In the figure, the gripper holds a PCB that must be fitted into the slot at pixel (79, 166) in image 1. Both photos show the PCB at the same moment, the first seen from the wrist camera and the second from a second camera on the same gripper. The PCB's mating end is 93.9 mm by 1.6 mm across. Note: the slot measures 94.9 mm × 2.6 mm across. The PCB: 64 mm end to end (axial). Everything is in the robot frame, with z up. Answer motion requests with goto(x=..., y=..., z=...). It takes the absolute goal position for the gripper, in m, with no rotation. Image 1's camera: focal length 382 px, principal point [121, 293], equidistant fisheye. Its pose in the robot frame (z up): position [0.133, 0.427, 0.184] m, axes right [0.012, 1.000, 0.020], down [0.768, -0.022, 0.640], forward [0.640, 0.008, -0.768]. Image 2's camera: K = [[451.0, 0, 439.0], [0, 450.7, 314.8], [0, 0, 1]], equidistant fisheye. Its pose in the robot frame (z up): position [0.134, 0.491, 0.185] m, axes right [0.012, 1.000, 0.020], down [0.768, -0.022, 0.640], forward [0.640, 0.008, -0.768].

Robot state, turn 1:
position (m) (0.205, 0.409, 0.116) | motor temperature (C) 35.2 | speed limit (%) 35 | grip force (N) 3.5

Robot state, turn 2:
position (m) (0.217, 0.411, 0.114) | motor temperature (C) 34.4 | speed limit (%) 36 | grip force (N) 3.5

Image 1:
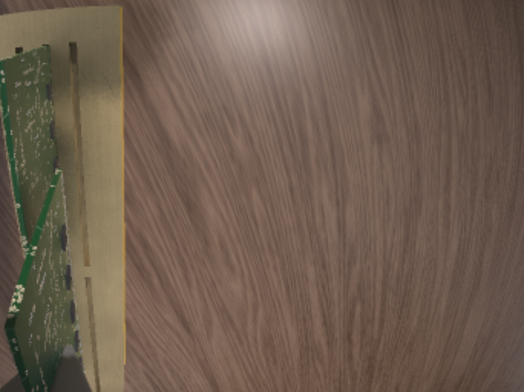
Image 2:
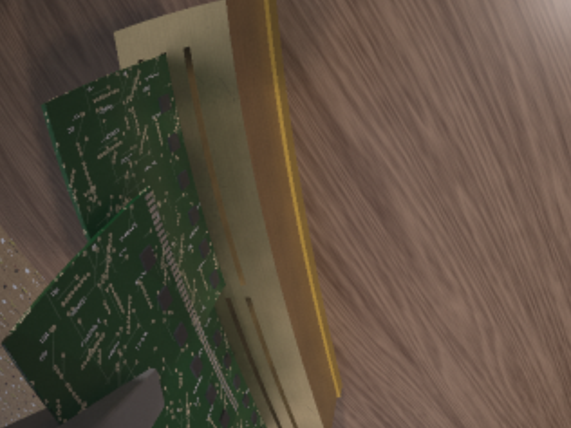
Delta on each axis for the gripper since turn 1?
(0.012, 0.002, -0.002)
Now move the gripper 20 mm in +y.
goto(x=0.217, y=0.431, z=0.114)
